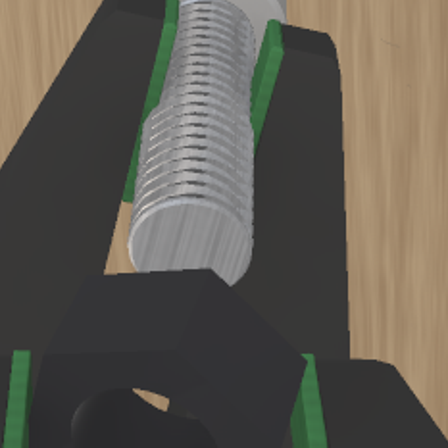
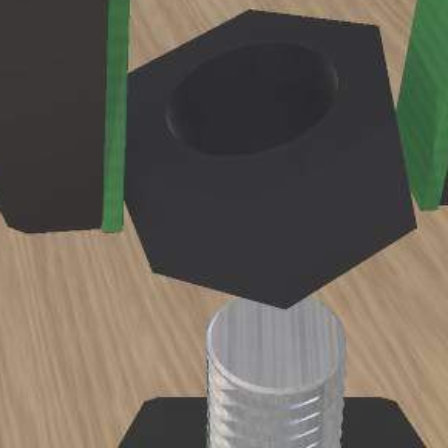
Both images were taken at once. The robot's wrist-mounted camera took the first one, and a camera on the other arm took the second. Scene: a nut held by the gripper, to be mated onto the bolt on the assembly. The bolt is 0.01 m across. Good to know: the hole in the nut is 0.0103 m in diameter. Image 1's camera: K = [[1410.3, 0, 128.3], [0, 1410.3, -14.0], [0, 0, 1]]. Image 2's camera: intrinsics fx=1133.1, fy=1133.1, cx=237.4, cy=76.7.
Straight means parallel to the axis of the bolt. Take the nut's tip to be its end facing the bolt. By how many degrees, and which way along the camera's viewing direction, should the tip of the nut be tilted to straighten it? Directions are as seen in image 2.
3° toward the camera

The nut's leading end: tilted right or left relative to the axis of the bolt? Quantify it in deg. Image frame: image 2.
13° right

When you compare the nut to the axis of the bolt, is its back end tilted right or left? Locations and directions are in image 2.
Left

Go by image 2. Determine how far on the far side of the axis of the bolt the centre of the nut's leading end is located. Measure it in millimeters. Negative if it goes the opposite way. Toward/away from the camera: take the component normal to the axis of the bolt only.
0
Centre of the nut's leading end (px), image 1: (182, 362)
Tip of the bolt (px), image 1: (189, 251)
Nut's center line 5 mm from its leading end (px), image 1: (161, 412)
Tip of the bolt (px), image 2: (276, 336)
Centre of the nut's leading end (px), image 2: (281, 200)
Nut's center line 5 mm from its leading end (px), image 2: (264, 141)
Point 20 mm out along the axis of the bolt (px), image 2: (283, 98)
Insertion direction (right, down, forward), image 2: [0.00, 0.83, 0.56]
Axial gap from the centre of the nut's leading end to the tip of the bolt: 12 mm
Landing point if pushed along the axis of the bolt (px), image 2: (277, 336)
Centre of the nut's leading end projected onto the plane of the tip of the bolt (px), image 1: (190, 251)
